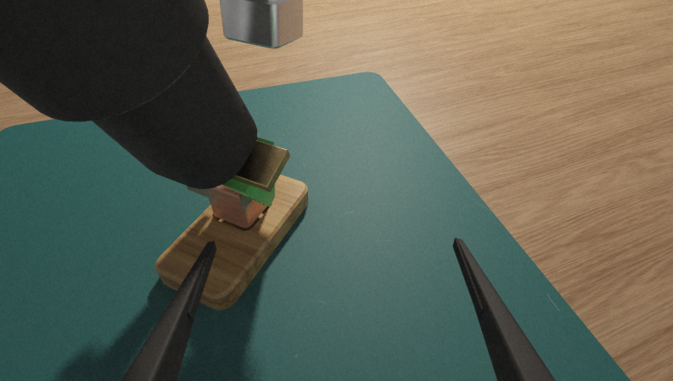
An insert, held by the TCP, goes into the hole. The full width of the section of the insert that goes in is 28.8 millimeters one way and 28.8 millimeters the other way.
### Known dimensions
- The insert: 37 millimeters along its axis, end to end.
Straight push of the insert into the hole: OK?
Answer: Yes. It's lined up and straight, so push it straight in.
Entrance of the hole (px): (242,209)
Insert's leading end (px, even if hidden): (242,208)
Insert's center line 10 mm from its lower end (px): (239,197)
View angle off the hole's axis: 45°
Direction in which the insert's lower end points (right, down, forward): [0.01, 0.71, 0.70]
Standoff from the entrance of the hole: 1 mm
